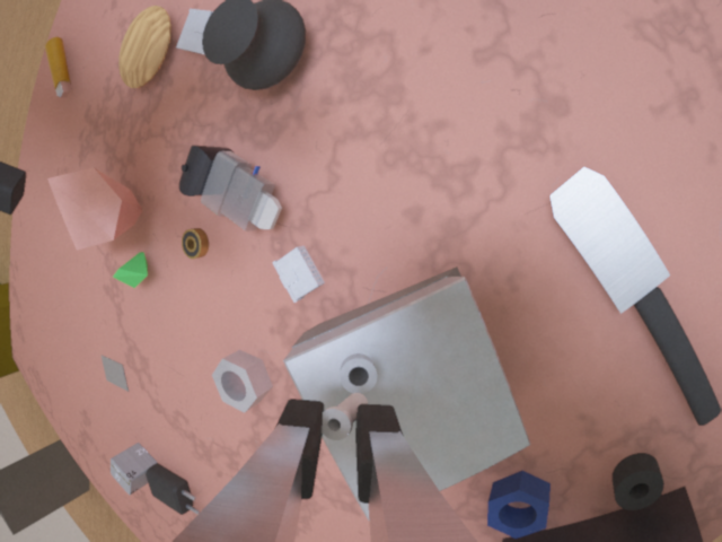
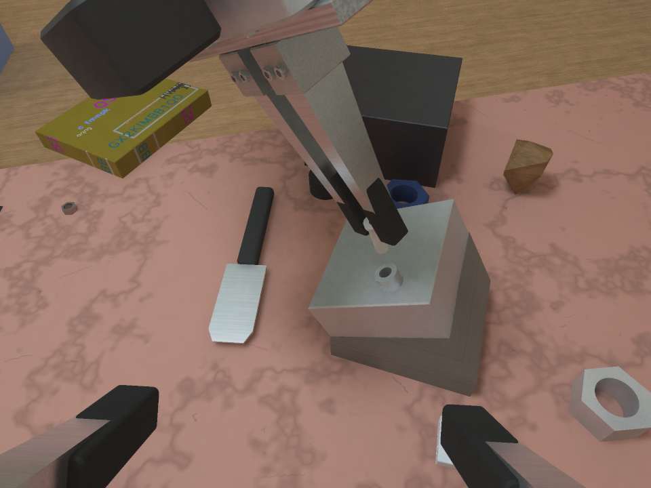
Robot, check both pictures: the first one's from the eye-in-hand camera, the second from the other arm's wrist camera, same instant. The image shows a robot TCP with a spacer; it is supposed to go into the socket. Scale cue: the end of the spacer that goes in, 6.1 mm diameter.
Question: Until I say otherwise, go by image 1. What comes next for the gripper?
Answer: Tilt the spacer's rear end 17° to the right and 3° away from the viewer, pivoting on its tip. Move the spacer 1.0 mm to the right and 5.0 mm toward the viewer. Then push it straight in.
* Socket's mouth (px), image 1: (358, 376)
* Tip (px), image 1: (357, 402)
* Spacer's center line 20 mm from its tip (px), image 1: (334, 424)
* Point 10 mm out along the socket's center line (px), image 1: (359, 384)
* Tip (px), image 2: (382, 248)
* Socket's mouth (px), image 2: (385, 272)
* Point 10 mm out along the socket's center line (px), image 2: (376, 258)
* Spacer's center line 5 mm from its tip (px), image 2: (379, 242)
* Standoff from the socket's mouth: 12.0 mm
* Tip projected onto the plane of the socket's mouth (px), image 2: (392, 265)
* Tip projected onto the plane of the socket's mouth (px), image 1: (356, 391)
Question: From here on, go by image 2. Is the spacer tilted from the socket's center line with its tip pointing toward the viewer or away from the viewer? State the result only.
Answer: Away
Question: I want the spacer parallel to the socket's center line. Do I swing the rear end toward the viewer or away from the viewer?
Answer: Away
